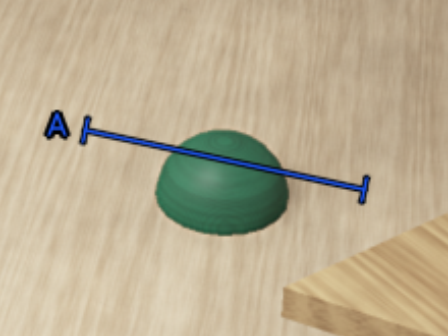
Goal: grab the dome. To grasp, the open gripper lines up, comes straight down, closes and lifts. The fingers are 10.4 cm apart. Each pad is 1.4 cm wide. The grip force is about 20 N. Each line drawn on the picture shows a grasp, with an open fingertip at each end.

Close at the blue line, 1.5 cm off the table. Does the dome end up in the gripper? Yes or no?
No
